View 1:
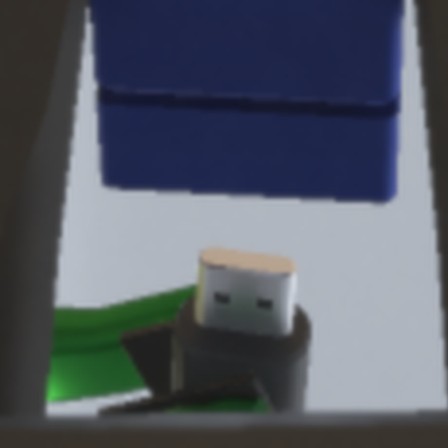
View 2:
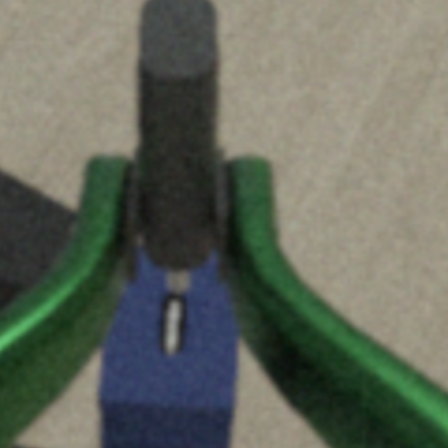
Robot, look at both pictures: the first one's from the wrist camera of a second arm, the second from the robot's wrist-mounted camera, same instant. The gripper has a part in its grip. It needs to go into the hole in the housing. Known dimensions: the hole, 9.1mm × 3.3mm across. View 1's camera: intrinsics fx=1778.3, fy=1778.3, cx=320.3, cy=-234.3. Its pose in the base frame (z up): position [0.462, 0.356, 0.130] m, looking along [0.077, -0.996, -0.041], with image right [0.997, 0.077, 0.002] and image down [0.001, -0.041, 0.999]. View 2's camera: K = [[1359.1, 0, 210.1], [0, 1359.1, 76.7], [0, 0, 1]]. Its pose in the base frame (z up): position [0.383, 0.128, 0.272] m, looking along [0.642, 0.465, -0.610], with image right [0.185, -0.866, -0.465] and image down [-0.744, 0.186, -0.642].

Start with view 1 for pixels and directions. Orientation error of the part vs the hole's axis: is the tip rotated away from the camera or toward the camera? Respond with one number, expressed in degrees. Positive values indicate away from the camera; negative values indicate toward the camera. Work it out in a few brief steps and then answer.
Tip at [247, 260]
10 mm back along its center line: [241, 349]
If it were straight, that would be at [248, 347]
The difference has a component of 1.7 px toward the camera
At about 8.9 px/mm, that's 1.7 / 8.9 = 0.2 mm
Its rear end leans asin(0.2 / 10) = 1° that way, so its tip points away from the camera
Answer: 1
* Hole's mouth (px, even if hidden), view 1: [257, 124]
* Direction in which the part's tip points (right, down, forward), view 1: [0.07, -0.89, -0.45]
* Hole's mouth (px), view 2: [172, 322]
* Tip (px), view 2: [178, 261]
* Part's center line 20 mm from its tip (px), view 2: [178, 161]
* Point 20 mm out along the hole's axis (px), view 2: [177, 227]
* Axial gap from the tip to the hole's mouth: 14.7 mm
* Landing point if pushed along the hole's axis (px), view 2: [175, 329]
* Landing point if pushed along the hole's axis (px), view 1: [245, 121]
